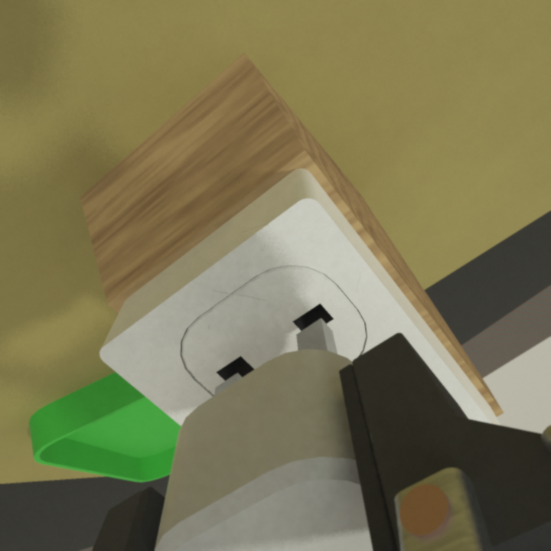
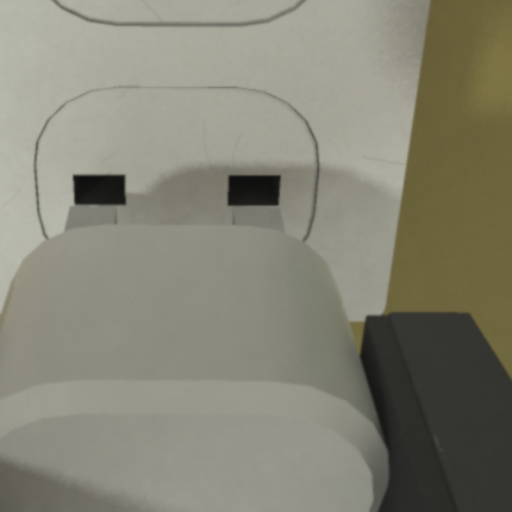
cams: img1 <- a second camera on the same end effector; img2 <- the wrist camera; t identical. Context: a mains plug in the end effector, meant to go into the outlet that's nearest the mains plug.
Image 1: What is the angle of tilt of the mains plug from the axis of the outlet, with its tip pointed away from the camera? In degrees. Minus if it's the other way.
0
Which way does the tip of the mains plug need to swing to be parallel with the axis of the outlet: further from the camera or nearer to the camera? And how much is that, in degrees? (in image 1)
0 deg
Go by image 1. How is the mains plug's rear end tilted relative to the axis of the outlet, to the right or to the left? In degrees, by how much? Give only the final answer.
0 deg
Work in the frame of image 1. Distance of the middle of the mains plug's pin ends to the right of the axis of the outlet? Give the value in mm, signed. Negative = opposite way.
0
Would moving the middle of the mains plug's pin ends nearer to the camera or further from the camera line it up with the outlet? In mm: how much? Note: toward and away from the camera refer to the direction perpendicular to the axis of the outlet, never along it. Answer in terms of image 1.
1 mm further
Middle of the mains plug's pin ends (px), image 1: x=272, y=358
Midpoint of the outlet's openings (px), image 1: x=273, y=346
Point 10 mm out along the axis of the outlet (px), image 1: x=274, y=375
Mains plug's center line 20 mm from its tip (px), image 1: x=274, y=428
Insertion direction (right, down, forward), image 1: [-0.02, -0.47, 0.88]
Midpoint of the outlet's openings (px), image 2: x=176, y=190
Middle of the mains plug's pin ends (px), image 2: x=174, y=217
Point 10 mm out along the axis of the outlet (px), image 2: x=177, y=230
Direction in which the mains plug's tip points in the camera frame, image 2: [0.00, -0.40, 0.92]
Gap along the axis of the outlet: 6 mm
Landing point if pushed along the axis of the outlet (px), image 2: x=174, y=195
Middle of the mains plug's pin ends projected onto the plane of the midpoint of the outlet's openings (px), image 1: x=271, y=343
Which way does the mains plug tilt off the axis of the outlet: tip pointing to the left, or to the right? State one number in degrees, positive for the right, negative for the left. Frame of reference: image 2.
0
